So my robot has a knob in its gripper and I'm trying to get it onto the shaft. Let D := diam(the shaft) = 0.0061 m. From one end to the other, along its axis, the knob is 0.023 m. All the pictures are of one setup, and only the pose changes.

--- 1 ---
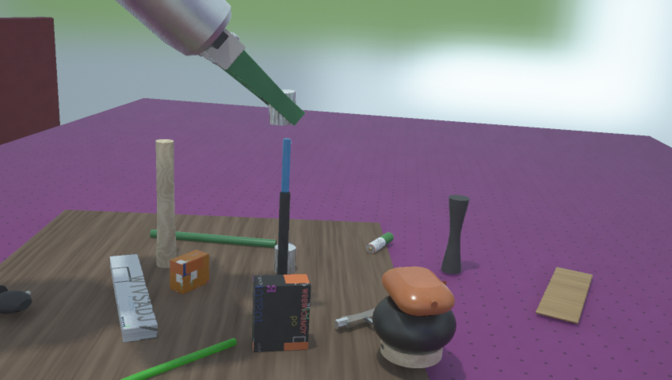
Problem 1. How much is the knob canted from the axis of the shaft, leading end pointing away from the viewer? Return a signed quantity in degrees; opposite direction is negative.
2
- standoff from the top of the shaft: 12.0 mm

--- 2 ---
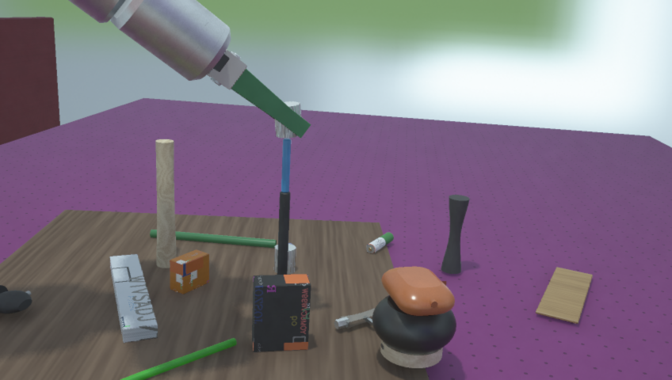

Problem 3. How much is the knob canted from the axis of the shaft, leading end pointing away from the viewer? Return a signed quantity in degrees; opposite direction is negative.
3
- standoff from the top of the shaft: 3.5 mm

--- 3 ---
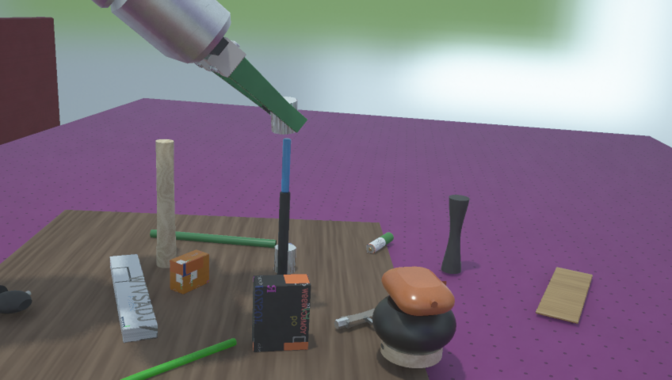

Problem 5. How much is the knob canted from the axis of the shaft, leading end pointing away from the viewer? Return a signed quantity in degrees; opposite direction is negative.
8
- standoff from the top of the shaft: 6.3 mm

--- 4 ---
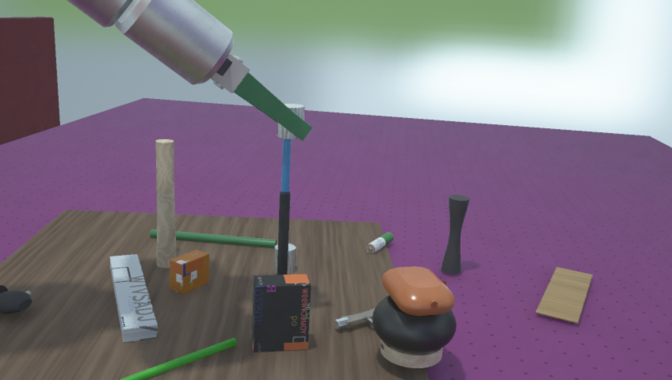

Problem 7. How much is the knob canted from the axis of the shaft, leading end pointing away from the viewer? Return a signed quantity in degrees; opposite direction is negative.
0
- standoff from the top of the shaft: 1.8 mm

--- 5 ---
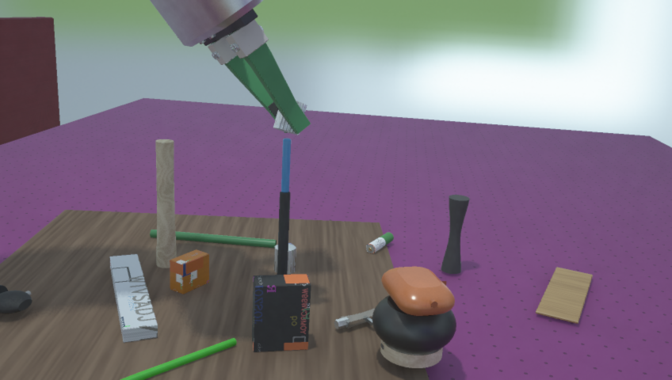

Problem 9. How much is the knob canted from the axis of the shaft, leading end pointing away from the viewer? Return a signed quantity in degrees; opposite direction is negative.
-15
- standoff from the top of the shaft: 4.9 mm

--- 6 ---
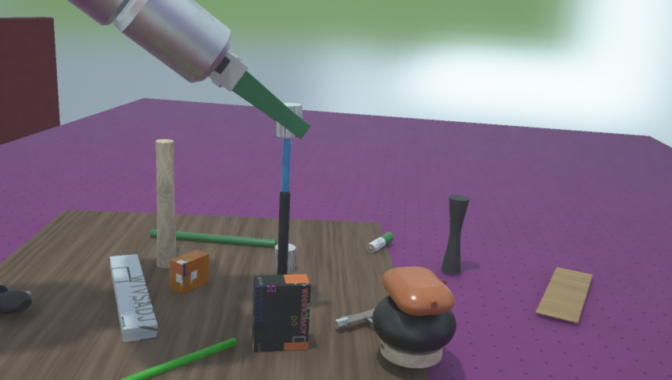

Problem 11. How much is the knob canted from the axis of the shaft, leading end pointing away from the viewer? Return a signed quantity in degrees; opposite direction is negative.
-1
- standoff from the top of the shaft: 2.6 mm

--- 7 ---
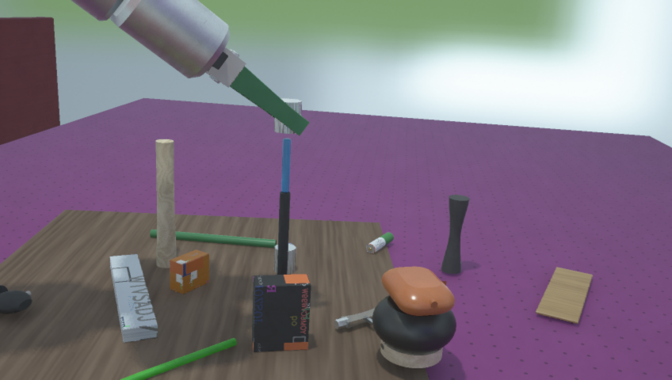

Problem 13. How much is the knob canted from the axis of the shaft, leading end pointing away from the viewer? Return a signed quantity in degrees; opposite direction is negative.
0
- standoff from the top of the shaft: 5.6 mm

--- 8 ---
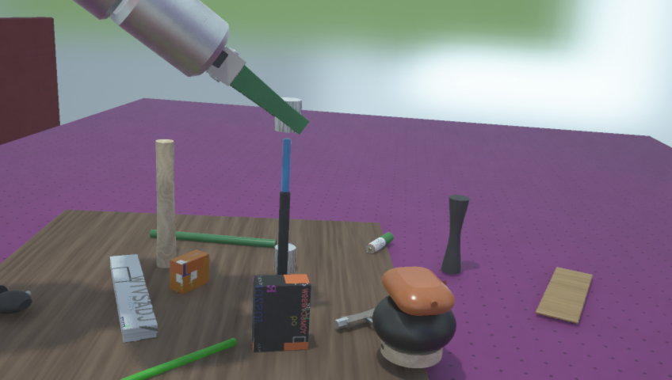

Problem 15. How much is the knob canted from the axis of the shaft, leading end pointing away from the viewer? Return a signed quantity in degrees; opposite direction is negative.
0
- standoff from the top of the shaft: 6.4 mm
